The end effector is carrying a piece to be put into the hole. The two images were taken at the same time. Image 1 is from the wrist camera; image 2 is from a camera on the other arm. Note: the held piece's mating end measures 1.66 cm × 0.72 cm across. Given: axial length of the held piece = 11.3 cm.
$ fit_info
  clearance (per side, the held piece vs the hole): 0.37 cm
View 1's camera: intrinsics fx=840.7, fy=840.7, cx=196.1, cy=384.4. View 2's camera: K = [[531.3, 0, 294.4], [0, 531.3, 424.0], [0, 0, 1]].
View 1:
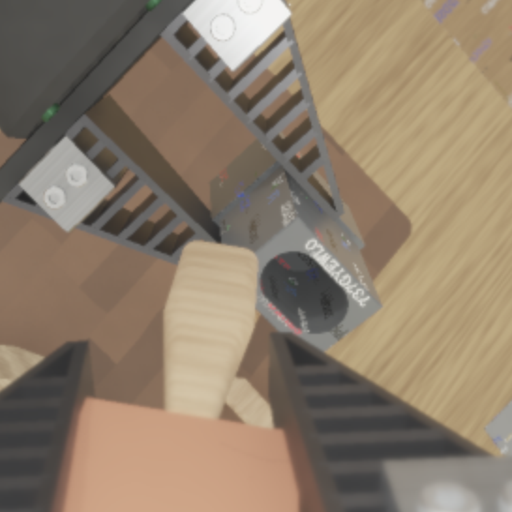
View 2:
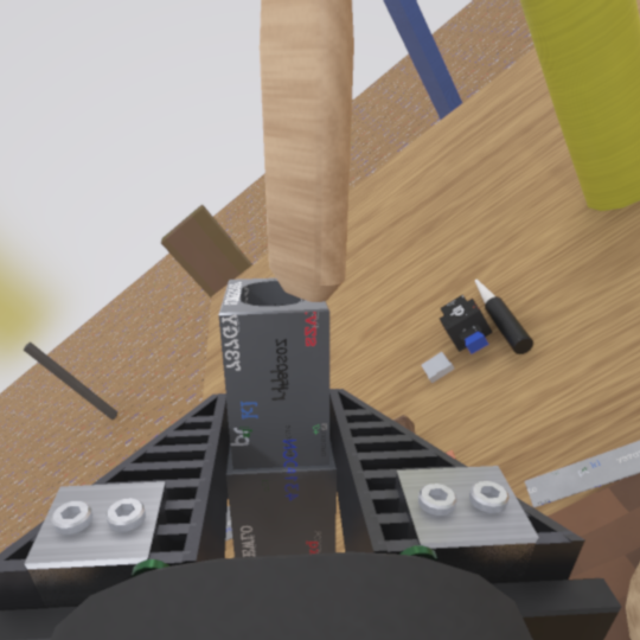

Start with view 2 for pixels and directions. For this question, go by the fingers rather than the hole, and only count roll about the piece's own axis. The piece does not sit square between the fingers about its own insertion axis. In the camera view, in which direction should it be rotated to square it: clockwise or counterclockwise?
Counterclockwise

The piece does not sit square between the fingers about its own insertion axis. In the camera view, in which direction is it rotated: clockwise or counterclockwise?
Clockwise

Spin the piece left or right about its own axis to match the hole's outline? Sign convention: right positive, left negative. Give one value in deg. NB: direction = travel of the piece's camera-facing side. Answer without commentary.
-38

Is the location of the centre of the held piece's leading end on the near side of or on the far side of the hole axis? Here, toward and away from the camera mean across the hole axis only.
near side

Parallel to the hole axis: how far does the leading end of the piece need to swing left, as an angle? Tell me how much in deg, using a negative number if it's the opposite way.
0

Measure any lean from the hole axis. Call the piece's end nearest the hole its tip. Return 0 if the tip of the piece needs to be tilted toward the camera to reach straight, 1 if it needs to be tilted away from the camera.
0

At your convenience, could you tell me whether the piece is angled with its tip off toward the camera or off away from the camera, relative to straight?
Away

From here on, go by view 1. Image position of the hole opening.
[304, 293]

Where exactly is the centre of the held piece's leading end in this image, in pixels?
[220, 254]

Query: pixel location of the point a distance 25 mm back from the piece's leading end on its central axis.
[213, 296]

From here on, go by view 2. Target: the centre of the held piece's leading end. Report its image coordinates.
[306, 293]

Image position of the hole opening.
[273, 292]

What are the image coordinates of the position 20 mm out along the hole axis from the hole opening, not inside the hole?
[269, 194]

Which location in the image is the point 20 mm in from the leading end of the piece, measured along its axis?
[305, 173]

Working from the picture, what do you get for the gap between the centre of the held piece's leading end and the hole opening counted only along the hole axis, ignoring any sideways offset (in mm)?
4.8 mm

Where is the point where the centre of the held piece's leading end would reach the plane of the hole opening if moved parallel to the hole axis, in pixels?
[306, 319]

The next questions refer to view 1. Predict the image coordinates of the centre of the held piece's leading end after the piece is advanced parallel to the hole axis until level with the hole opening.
[220, 245]
